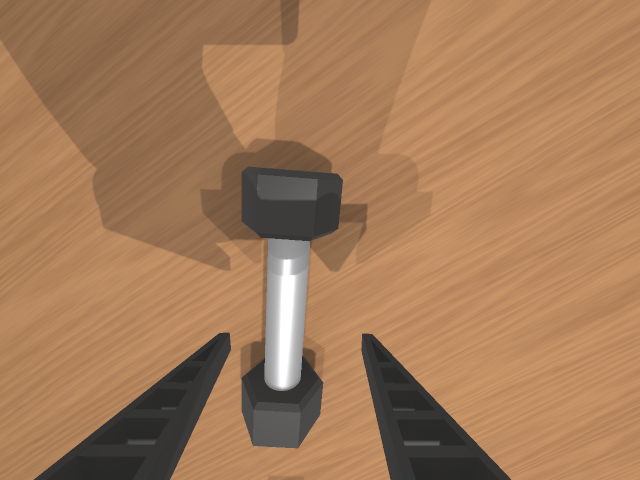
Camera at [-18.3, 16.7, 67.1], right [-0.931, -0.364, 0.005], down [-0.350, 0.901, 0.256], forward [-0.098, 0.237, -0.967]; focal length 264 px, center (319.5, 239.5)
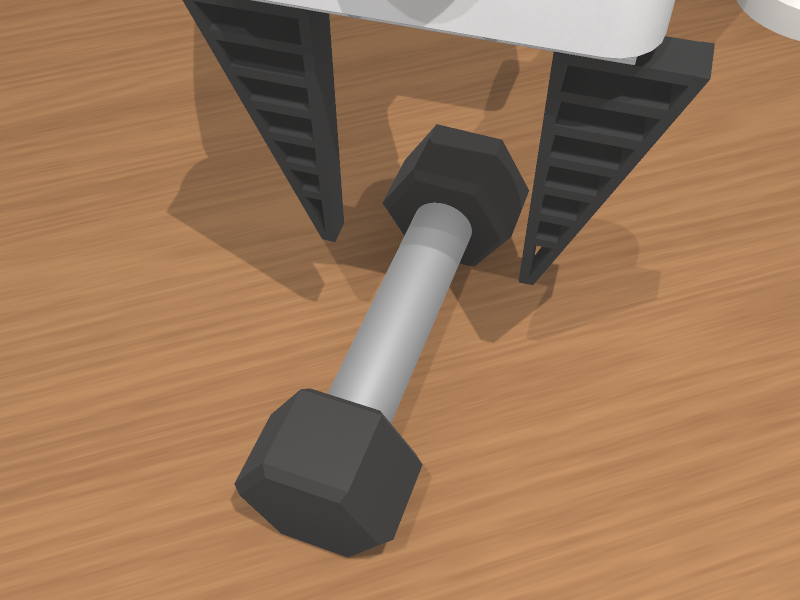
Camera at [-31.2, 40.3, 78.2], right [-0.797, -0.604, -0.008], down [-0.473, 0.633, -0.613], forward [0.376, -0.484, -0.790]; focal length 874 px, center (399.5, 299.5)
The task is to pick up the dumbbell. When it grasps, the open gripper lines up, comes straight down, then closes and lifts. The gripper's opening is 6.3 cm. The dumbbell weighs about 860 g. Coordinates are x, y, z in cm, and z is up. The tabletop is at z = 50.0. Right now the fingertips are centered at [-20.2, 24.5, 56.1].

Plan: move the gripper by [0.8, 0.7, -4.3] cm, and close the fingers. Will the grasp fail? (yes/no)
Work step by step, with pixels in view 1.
Open fingertips: [237, 303] and [335, 304]
Their height above the table: 1.8 cm
Way in: clear.
The fingers overlap it by 1.8 cm from their tips.
Width at the pads: 2.4 cm
Once gripped, the pads press on it head-on.
Weight: about 860 g
Center of mass: [286, 309], 0.0 cm horizontally from the middle of where it's gripped
The pads can hold that.
Answer: no

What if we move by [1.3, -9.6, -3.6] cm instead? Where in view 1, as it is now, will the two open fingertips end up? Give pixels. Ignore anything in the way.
[281, 140] and [402, 142]

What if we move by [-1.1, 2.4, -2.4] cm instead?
[249, 353] and [355, 354]

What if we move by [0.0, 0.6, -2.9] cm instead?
[242, 319] and [349, 320]

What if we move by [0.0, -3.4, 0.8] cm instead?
[246, 288] and [396, 289]

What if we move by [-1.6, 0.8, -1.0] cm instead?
[260, 350] and [380, 351]

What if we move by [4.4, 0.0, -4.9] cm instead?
[188, 271] and [286, 272]

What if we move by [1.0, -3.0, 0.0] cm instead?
[228, 279] and [368, 280]
